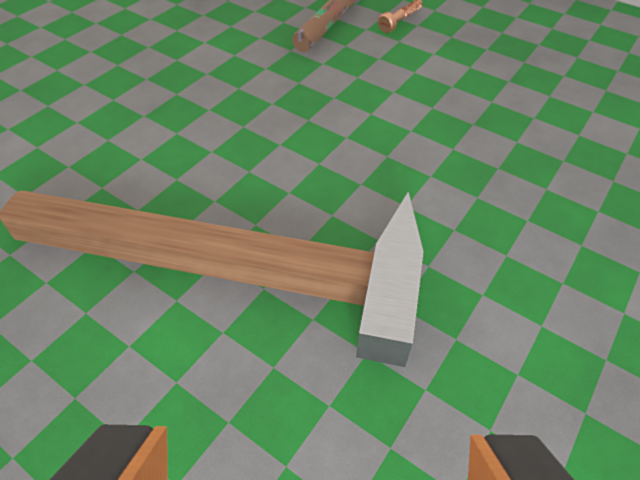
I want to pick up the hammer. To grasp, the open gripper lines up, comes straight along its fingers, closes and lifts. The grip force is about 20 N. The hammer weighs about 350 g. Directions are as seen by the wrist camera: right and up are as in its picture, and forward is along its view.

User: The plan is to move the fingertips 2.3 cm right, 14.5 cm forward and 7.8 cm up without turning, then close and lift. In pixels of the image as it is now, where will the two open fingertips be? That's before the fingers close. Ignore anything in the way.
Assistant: [305, 176] and [430, 178]

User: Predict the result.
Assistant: The fingers miss it, and close on air.
